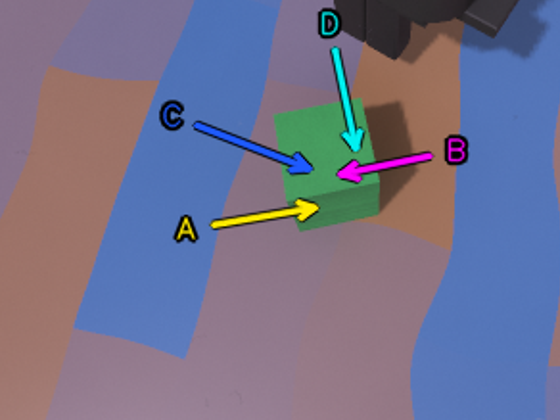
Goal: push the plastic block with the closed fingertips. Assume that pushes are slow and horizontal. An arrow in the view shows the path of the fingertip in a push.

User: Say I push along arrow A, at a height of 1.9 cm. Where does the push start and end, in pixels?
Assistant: From (214, 224) to (314, 207)

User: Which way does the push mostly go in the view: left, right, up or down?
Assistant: right

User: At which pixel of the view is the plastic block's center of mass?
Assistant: (329, 167)

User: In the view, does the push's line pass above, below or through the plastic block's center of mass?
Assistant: Below it

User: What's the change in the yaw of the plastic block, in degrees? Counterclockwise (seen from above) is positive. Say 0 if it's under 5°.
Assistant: 37
